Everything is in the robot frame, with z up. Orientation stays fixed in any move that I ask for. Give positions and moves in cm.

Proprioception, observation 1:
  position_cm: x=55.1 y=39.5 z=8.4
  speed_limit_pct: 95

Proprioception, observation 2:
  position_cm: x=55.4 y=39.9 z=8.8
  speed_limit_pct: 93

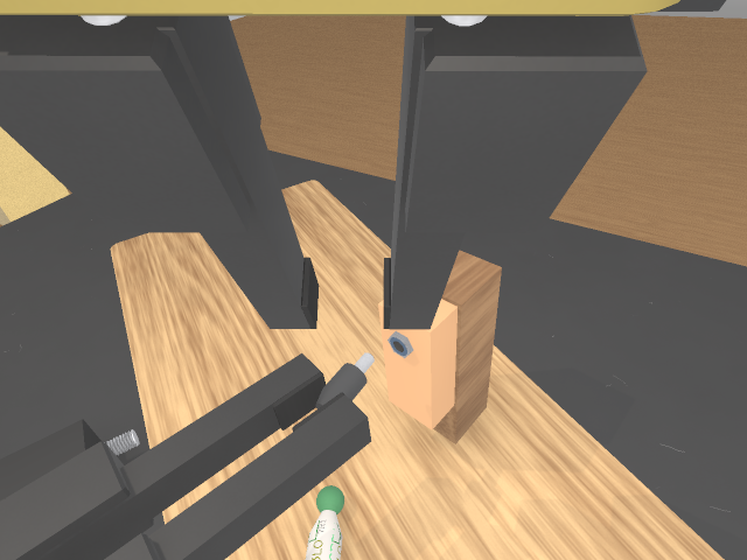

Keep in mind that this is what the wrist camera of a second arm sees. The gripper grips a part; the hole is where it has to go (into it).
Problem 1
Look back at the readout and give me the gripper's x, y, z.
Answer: x=55.4 y=39.9 z=8.8
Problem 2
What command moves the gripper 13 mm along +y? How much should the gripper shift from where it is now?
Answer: x=0.0 y=1.3 z=0.0
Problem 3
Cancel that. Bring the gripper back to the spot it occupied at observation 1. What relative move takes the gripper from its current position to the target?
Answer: x=-0.3 y=-0.4 z=-0.4
